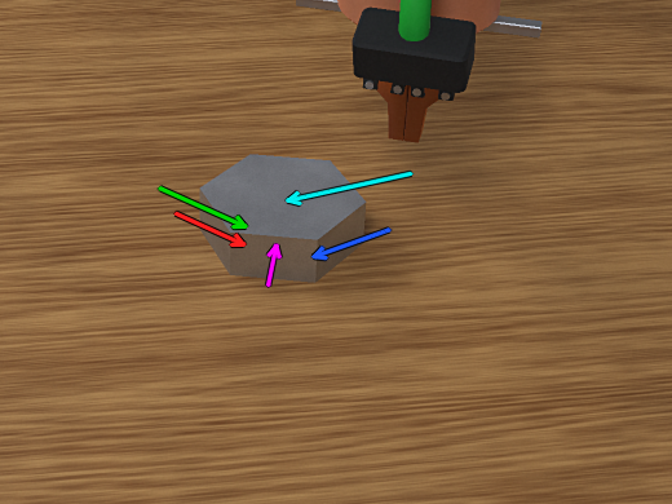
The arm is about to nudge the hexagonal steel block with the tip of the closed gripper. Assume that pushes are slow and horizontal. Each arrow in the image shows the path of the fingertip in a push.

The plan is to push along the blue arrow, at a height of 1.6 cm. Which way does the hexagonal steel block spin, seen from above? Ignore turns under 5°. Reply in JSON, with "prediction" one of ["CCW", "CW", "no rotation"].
{"prediction": "CW"}
